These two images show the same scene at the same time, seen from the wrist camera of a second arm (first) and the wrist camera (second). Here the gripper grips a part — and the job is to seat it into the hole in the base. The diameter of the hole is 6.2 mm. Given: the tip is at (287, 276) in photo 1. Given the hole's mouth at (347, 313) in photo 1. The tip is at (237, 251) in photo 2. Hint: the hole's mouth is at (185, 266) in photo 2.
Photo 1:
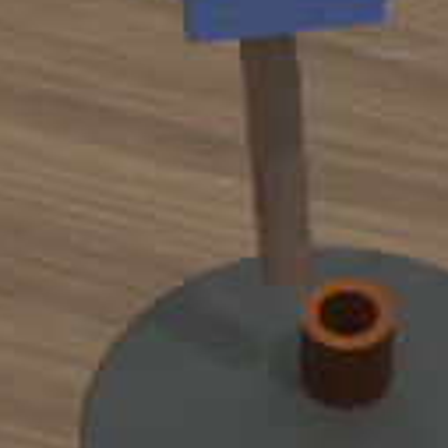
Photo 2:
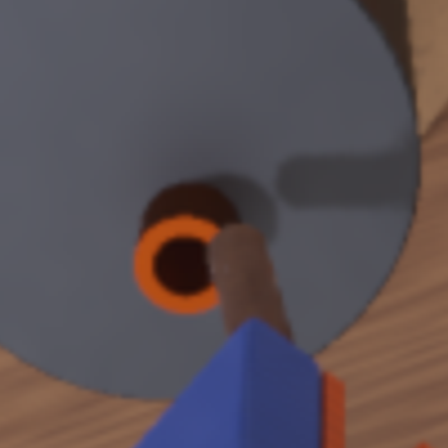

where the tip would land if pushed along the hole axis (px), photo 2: (239, 231)
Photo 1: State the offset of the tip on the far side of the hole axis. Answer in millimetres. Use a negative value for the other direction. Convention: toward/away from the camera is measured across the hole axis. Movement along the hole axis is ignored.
0.5
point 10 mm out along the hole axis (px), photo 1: (349, 243)
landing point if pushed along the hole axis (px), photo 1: (287, 308)
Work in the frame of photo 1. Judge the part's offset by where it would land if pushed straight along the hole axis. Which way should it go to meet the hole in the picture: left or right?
Right
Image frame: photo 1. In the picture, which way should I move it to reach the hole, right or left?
right
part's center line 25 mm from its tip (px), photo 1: (270, 66)
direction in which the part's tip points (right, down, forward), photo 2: [-0.21, -0.48, 0.85]
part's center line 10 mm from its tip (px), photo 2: (251, 304)
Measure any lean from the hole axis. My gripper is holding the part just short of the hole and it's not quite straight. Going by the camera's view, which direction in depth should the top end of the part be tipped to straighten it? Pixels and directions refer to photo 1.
Toward the camera
